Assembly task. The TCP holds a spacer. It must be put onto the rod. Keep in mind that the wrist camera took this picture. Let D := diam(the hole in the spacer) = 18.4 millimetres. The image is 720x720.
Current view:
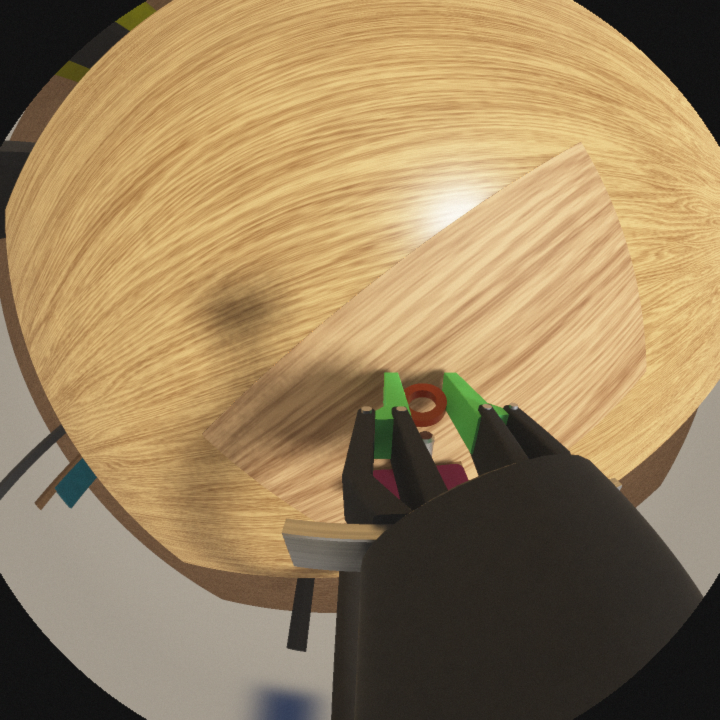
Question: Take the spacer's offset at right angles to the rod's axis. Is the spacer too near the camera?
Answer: No
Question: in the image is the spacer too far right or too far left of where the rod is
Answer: too far left
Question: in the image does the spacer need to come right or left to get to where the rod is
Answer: right
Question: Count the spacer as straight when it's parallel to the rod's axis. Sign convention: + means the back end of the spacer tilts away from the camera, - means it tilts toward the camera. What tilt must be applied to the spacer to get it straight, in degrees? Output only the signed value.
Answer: +18.0
